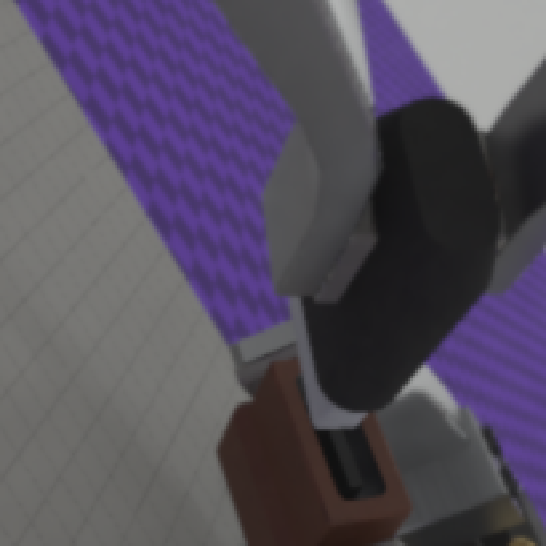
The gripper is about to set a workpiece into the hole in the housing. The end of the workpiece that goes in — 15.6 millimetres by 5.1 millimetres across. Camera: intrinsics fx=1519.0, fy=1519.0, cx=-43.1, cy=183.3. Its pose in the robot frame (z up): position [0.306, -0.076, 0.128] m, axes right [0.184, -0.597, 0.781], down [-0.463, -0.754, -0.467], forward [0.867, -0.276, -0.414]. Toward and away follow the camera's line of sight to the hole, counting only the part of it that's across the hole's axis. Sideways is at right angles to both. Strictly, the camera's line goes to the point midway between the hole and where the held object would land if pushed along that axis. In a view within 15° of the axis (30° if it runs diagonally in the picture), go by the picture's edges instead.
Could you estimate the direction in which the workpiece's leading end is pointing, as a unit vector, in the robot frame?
[0.56, -0.57, -0.60]
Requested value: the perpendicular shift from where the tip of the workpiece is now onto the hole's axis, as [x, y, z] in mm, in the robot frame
[-2.4, -4.2, 2.5]
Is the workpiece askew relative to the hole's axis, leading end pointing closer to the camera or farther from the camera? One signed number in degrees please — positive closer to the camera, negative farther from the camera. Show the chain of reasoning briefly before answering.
If it were straight, the workpiece would be seen about 35° from end-on
It's seen about 25° from end-on
Its rear end leans 35 - 25 = 10° closer to the camera, so its leading end points farther from the camera
So: -10
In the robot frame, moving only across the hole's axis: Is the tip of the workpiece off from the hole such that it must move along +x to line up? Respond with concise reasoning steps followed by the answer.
Move right ≈ 5.3 mm, along [-0.30, -0.78, 0.56]
Move farther from the camera ≈ -1.0 mm, along [0.87, 0.02, 0.50]
x: 5.3 × -0.3 + -1.0 × 0.87 = -2.5 mm
So: no
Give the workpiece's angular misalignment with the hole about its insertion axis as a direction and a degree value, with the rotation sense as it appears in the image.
clockwise 6 deg
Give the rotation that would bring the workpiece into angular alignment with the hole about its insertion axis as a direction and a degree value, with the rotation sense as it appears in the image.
anticlockwise 6 deg
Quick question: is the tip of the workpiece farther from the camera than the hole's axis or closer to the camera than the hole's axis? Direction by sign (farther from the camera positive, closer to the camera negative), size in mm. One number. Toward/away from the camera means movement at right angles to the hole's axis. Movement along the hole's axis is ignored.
+1.0
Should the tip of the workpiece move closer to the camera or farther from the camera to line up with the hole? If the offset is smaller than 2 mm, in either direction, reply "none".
none
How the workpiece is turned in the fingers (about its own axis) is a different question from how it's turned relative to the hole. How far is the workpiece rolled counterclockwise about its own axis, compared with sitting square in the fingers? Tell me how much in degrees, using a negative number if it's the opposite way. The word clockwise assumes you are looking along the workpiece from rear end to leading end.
+3
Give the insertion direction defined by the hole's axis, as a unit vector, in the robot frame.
[0.40, -0.63, -0.67]
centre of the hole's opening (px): (340, 433)
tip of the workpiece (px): (322, 359)
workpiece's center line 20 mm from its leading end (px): (371, 287)
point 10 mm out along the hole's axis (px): (365, 388)
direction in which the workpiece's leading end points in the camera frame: [-0.02, 0.45, 0.89]
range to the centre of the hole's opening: 17.7 cm
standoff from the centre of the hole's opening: 9.5 mm
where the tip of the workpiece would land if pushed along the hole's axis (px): (300, 402)
